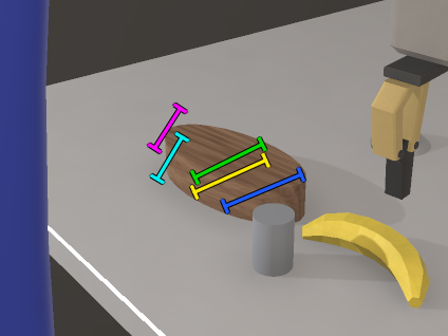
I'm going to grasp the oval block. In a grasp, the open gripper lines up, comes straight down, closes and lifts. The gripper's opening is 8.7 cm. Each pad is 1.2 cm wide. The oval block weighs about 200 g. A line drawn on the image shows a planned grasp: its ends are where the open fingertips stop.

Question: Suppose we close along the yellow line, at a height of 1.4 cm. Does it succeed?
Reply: Yes
